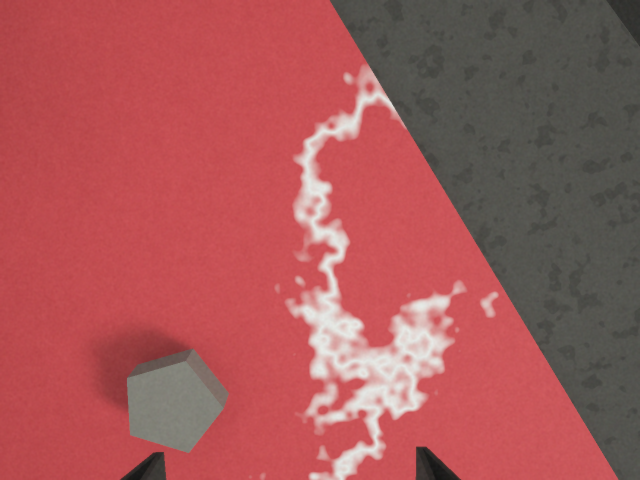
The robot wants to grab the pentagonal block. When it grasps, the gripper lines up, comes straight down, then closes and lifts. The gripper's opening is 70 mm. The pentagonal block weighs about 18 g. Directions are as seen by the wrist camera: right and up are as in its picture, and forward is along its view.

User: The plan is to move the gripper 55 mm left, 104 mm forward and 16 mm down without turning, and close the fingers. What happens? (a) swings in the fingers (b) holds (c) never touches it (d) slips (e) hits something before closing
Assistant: b
